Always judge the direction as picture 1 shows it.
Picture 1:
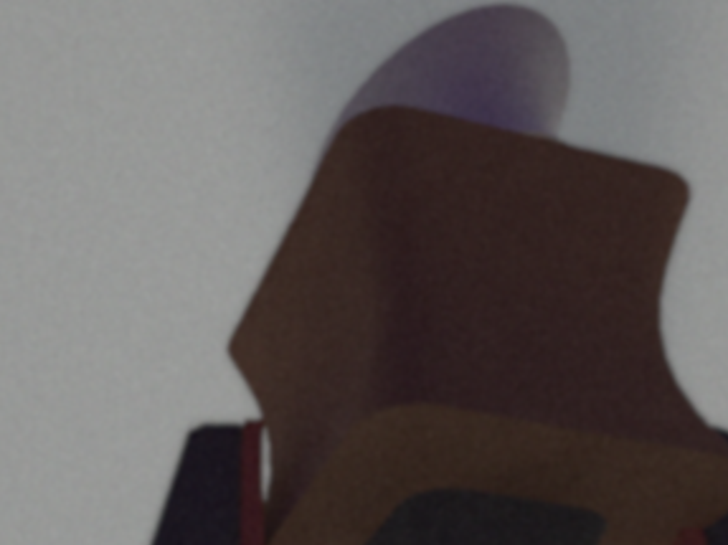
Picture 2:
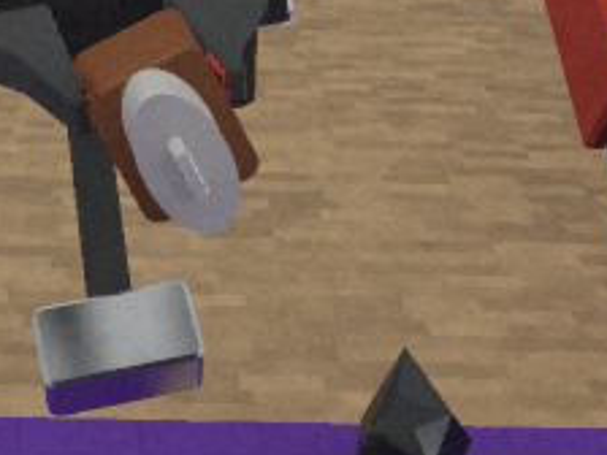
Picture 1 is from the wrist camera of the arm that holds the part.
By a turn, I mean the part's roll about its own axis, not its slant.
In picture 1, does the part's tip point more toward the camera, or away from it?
Away
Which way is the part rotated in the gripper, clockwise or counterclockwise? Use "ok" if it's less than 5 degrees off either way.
Clockwise
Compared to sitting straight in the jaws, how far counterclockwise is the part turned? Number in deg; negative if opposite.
-18
